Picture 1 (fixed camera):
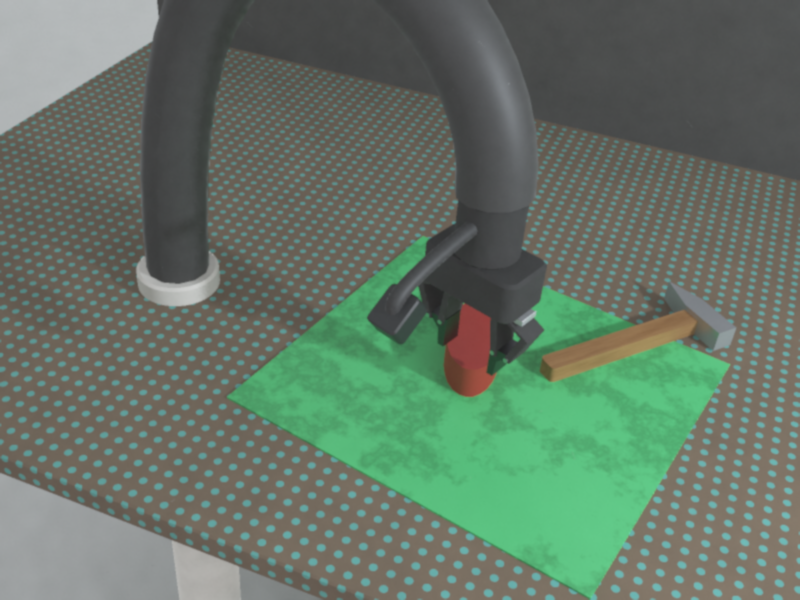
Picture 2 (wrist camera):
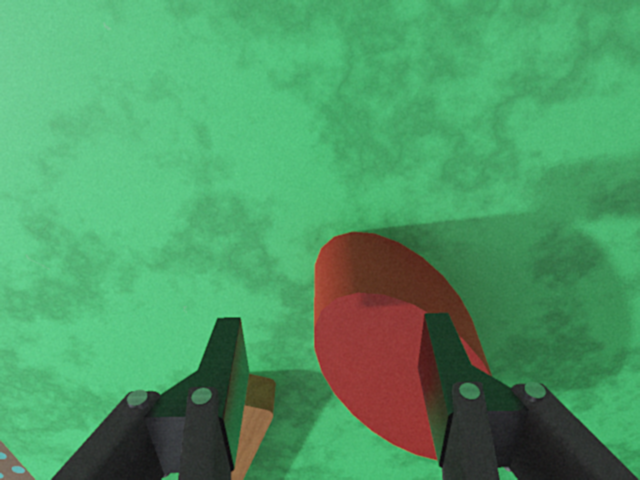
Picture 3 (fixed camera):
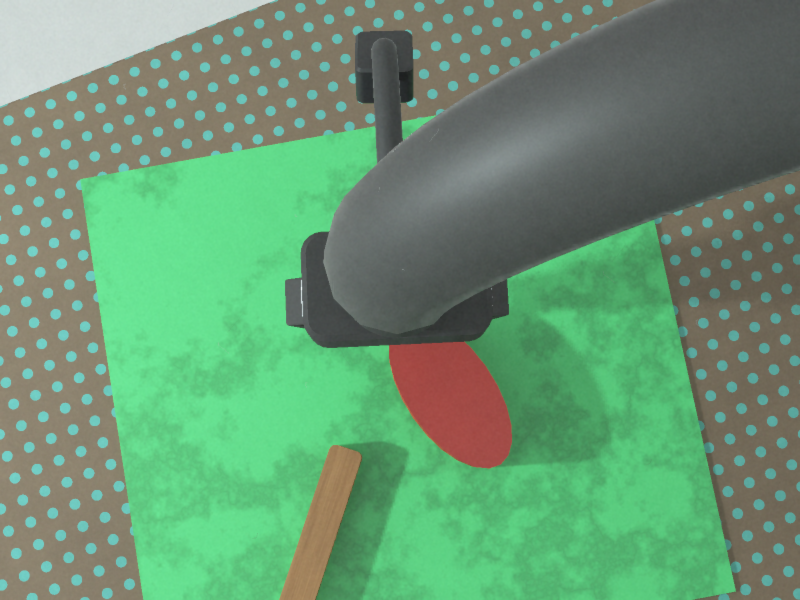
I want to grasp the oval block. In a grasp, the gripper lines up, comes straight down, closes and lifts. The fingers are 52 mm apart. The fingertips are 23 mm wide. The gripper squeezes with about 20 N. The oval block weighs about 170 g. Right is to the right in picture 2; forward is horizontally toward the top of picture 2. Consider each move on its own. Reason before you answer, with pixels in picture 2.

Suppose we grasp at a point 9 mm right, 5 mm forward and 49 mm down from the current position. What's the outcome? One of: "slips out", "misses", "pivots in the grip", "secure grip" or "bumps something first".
Open fingertips: (283, 238) and (424, 235)
Their height above the table: 11 mm
Way in: clear.
The fingers overlap it by 25 mm from their tips.
They meet a corner or a slope.
That's too steep for friction to hold.
Answer: slips out

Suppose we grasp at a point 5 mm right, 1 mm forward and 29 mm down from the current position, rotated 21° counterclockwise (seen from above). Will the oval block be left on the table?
Open fingertips: (276, 300) and (417, 254)
Their height above the table: 31 mm
Way in: clear.
The fingers overlap it by 6 mm from their tips.
They meet a corner or a slope.
That's too steep for friction to hold.
Answer: Yes
